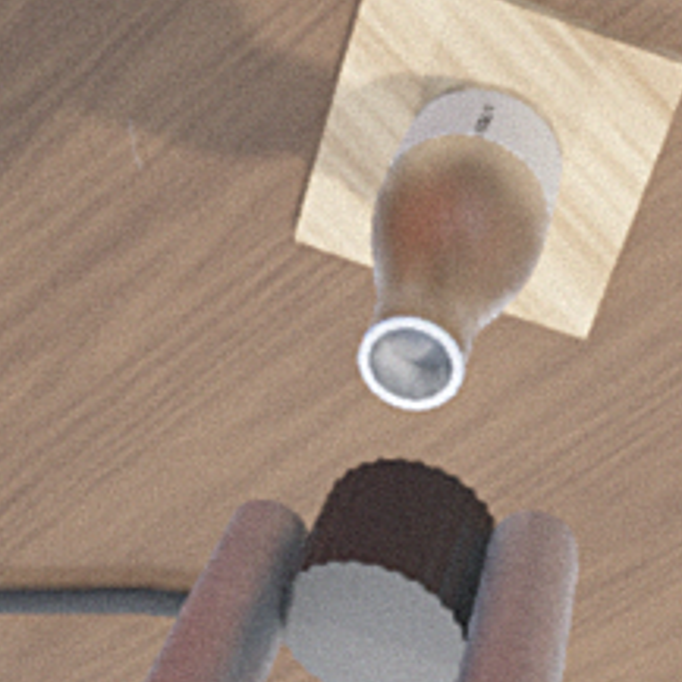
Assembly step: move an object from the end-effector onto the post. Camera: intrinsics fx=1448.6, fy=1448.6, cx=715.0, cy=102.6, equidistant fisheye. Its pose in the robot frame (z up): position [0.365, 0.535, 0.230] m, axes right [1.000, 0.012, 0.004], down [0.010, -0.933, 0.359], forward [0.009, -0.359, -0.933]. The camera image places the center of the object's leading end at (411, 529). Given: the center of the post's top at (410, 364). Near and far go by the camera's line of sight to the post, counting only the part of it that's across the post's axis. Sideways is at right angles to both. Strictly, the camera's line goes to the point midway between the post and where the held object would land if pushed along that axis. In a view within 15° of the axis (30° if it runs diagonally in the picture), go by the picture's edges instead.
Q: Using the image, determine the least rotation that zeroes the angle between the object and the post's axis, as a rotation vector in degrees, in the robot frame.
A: [-1, 4, 0]

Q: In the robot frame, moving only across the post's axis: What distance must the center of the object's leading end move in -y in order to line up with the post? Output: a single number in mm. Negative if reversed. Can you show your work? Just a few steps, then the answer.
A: Move right ≈ -6.2 mm, along [0.94, -0.33, 0.00]
Move away from the camera ≈ 3.9 mm, along [-0.33, -0.94, 0.00]
y: -6.2 × -0.33 + 3.9 × -0.94 = -1.6 mm
Final answer: 1.6

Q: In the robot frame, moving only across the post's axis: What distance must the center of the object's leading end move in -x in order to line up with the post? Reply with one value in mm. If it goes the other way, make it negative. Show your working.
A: Move right ≈ -6.2 mm, along [0.94, -0.33, 0.00]
Move away from the camera ≈ 3.9 mm, along [-0.33, -0.94, 0.00]
x: -6.2 × 0.94 + 3.9 × -0.33 = -7.1 mm
Final answer: 7.1

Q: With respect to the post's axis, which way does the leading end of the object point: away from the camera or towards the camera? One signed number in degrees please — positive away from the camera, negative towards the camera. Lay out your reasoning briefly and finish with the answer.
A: If it were straight, the object would be seen about 40° from end-on
It's seen about 42° from end-on
Its rear end leans 42 - 40 = 2° away from the camera, so its leading end points towards the camera
Final answer: -2

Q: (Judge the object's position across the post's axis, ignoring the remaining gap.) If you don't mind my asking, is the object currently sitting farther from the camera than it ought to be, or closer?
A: closer

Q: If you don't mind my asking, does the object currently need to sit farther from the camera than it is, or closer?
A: farther

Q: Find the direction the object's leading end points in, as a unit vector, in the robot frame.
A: [0.08, 0.02, -1.00]
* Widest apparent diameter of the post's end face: 107 px
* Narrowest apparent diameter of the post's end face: 88 px
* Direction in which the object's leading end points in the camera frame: [0.07, -0.38, 0.92]
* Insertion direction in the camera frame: [0.00, -0.36, 0.93]
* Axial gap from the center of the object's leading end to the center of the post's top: 38.4 mm
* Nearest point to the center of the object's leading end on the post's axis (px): (351, 537)
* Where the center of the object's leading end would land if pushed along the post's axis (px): (460, 356)
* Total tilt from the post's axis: 4°
